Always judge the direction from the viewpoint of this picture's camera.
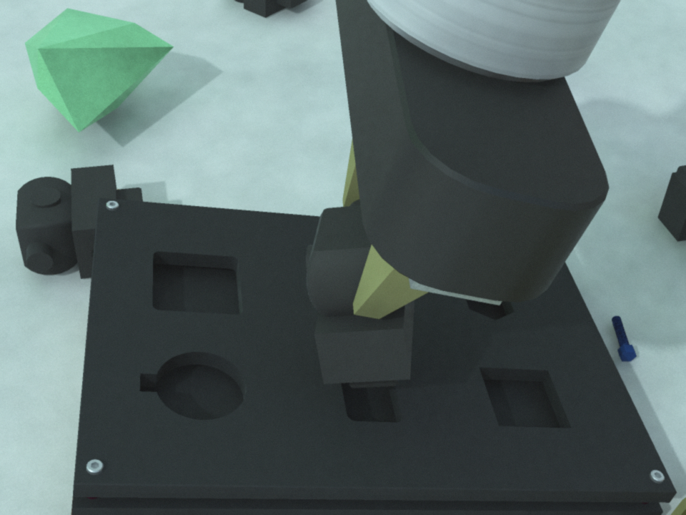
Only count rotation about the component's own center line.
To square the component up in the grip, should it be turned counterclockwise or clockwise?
counterclockwise
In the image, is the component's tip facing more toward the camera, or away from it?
away
